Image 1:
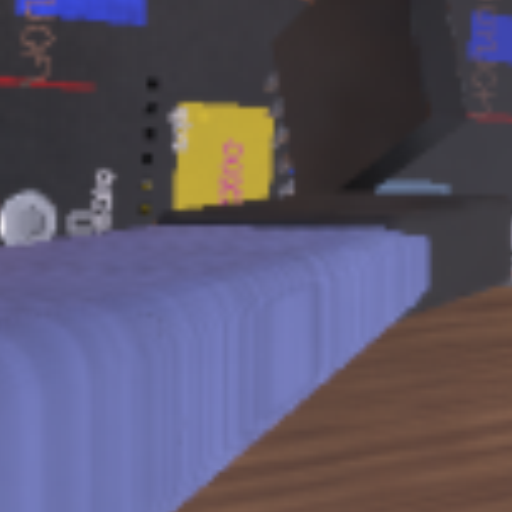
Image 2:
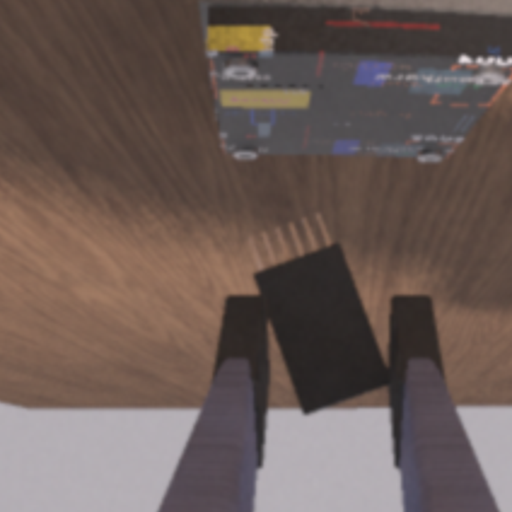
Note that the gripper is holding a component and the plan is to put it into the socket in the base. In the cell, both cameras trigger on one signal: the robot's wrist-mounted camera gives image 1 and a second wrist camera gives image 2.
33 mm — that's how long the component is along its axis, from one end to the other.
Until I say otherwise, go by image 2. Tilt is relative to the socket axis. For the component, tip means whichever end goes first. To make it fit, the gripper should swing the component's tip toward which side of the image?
Right
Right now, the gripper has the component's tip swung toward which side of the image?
Left
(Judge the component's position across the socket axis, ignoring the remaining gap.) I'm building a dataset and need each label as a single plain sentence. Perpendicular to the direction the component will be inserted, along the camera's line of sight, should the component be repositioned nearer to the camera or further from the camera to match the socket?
It should be repositioned nearer to the camera.
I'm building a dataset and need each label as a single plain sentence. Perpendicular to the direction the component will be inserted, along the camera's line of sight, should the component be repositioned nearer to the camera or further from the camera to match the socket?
It should be repositioned nearer to the camera.
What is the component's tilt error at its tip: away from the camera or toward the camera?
The tip is off by 6° away from the camera.
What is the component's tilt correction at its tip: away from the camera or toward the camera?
The tip needs 6° toward the camera.
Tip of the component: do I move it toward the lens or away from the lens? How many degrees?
Toward the lens, 6°
